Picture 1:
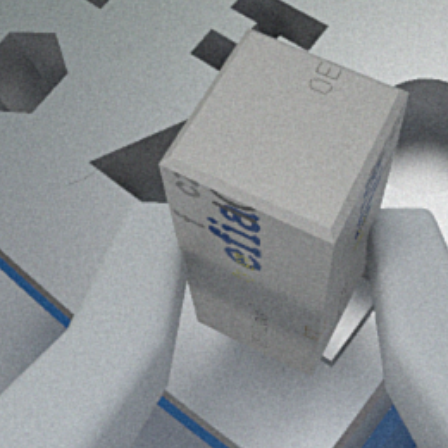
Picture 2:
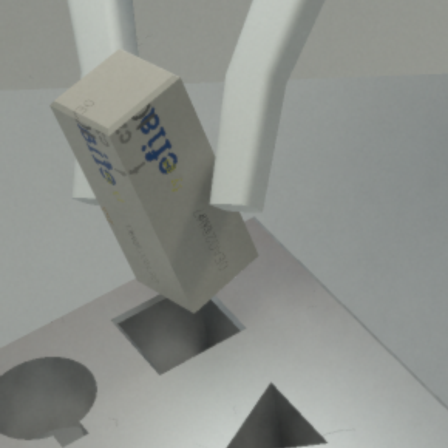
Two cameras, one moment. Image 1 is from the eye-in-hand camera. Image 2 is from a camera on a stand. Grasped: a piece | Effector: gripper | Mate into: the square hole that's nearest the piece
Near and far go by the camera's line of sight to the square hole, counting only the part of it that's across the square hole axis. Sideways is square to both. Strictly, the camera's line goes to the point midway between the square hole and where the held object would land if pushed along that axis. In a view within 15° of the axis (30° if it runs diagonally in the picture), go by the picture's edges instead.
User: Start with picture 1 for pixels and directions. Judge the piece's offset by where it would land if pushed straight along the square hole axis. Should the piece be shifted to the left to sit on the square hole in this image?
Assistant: No

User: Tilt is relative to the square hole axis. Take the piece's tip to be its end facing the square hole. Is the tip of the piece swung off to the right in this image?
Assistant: No.

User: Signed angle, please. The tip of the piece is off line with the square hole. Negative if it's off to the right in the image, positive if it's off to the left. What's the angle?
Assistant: 10°

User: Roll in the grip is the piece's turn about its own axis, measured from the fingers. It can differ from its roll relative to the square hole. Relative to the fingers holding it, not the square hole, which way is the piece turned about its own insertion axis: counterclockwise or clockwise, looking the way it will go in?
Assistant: Clockwise

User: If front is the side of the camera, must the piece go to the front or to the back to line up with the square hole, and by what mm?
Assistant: To the back, 4 mm.

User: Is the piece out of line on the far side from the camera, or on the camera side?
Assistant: On the camera side, 4 mm.

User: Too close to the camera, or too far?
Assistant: Too close.

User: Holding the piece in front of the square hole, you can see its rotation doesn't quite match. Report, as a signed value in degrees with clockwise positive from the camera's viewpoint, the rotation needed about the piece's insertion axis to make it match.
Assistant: +11 degrees

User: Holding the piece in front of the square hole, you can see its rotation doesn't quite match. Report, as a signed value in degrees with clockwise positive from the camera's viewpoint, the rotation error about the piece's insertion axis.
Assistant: -11 degrees

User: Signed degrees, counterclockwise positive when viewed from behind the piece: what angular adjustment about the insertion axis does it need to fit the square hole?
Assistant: -11
